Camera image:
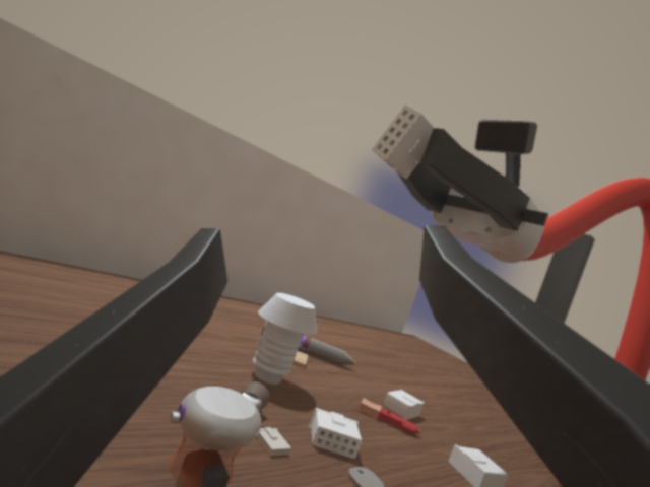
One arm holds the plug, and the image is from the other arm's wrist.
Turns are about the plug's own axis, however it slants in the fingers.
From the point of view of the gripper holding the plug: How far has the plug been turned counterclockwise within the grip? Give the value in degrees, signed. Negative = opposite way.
22
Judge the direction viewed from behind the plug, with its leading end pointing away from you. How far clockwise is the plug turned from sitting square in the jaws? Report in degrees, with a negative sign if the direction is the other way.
-22
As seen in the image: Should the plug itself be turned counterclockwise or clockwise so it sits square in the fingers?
Counterclockwise
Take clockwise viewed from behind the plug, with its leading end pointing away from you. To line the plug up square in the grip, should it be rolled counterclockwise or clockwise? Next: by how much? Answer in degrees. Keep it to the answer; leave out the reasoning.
Clockwise, 22 deg
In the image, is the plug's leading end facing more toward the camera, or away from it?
Toward
